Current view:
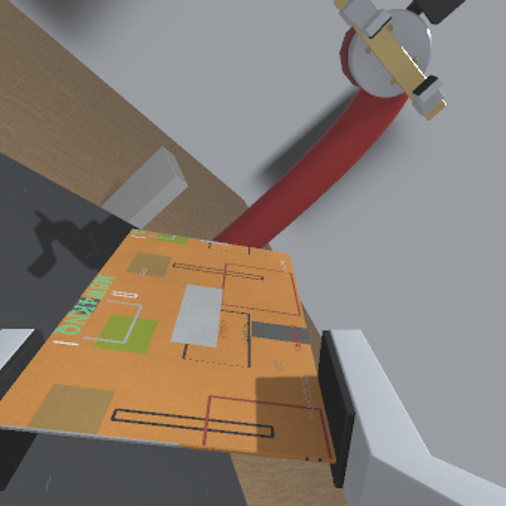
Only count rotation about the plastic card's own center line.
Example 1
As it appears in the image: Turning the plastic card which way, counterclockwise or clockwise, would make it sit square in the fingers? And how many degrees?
Counterclockwise, 9°

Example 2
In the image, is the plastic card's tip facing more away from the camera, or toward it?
Away

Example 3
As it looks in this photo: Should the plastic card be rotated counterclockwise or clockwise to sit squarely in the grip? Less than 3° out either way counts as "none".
Counterclockwise
